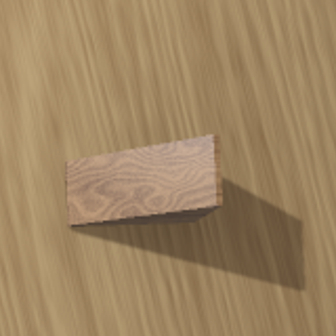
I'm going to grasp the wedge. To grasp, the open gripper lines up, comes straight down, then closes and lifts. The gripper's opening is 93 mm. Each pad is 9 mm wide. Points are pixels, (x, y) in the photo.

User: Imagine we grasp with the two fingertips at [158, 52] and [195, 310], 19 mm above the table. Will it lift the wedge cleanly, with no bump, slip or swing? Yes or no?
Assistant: Yes
